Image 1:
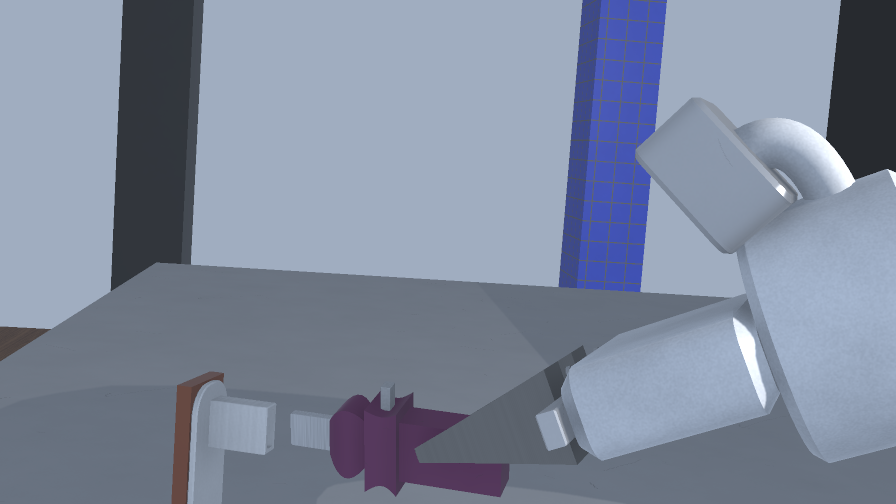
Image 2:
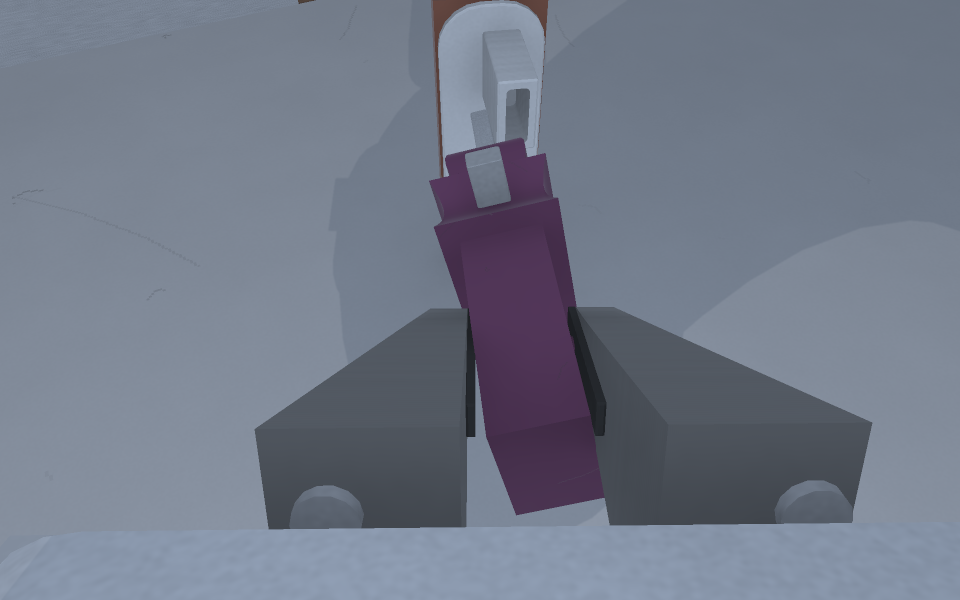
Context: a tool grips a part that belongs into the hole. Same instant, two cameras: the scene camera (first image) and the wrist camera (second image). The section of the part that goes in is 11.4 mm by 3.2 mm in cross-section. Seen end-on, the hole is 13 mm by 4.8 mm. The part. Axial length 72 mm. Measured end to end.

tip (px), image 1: (292, 427)
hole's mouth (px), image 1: (270, 428)
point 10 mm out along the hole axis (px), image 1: (298, 432)
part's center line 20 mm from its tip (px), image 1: (349, 435)
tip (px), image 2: (484, 134)
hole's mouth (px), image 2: (517, 117)
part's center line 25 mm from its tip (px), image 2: (501, 221)
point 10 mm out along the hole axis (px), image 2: (526, 145)
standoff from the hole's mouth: 11.0 mm
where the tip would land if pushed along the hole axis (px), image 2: (476, 102)
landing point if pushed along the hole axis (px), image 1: (261, 422)

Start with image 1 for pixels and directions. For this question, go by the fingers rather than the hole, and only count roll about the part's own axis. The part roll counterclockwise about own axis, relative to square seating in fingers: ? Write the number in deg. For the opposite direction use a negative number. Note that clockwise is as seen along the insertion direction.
+12

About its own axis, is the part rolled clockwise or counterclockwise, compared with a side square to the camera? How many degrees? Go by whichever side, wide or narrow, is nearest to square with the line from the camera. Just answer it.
28° counterclockwise

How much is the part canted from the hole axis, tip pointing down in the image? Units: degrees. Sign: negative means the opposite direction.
0

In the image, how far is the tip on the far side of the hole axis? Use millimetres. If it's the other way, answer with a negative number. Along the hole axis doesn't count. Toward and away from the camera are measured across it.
-9.3

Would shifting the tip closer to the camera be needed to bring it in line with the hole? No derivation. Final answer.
no

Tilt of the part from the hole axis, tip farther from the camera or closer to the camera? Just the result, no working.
farther

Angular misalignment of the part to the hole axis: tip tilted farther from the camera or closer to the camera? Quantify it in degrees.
2° farther

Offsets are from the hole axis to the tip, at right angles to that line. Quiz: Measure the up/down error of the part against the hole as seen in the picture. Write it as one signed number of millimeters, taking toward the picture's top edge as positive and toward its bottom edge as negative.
+1.5 mm

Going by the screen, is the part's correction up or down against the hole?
The correction is down on the screen.

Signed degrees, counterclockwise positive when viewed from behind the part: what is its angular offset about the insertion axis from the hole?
+12

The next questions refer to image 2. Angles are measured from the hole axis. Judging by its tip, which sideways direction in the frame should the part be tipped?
Left

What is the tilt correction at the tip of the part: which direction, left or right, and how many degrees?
Left, 2°
